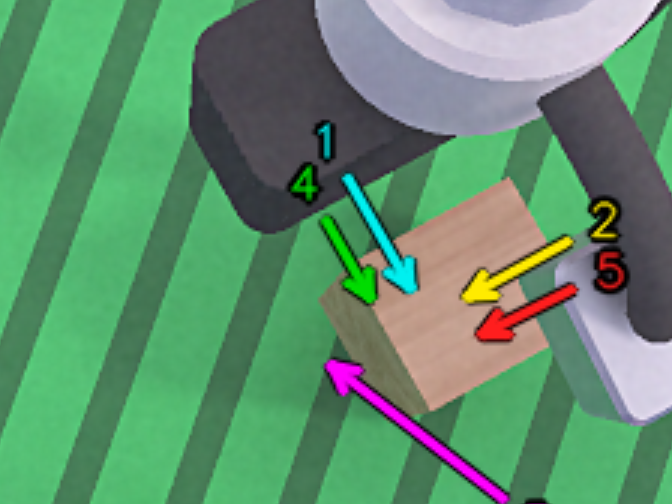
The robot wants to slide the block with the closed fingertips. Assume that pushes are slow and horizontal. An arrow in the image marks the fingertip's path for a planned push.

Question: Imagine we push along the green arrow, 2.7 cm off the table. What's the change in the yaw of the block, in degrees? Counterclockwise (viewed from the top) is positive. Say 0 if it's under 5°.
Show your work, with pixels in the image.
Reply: The push goes from (326, 220) to (370, 297).
In the image, it goes mostly down.
The center of mass is at (443, 309). Projected to the push's height, it's at (436, 313).
The push's line passes left of the center of mass.
Pushing down, left of the center of mass, turns it counterclockwise.
Answer: 9
